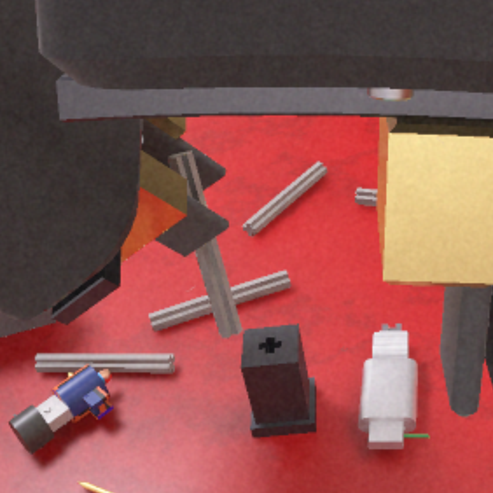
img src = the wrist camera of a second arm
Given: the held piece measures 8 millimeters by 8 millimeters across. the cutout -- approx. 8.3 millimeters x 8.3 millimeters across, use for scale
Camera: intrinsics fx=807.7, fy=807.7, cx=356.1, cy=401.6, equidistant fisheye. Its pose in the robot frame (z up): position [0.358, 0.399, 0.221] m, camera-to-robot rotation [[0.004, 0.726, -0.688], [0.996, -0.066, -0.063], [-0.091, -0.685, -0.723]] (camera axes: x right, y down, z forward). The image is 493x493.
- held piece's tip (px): [231, 332]
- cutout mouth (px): [270, 345]
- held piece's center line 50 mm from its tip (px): [191, 194]
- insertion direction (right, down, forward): [0.09, 0.68, 0.72]
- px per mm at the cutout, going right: 2.9
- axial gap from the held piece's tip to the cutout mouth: 10 mm
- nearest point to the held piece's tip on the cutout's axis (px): [265, 324]
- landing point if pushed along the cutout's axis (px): [236, 353]
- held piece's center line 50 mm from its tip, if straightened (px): [200, 210]
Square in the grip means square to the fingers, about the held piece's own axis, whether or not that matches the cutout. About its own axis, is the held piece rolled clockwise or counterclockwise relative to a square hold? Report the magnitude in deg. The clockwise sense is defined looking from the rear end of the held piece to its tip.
Unclear from this view: probably between 35° clockwise and 7° clockwise. A closer look or another angle would help.
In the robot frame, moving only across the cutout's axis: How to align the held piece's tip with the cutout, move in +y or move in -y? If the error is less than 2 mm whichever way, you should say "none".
+y
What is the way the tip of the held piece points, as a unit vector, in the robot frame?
[0.29, 0.12, -0.95]
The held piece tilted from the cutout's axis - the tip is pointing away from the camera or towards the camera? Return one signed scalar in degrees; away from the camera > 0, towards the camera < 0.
-18
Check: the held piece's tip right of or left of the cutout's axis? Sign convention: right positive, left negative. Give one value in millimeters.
-12
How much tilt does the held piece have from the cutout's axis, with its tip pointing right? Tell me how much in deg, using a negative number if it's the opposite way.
2
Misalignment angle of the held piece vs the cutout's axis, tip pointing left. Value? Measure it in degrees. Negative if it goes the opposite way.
-2
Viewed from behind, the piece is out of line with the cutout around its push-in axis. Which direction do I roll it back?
Counterclockwise
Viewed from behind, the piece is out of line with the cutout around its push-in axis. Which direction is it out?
Clockwise
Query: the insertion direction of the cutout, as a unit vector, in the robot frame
[0.00, 0.00, -1.00]
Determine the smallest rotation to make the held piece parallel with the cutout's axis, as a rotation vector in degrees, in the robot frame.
[-7, 17, 0]
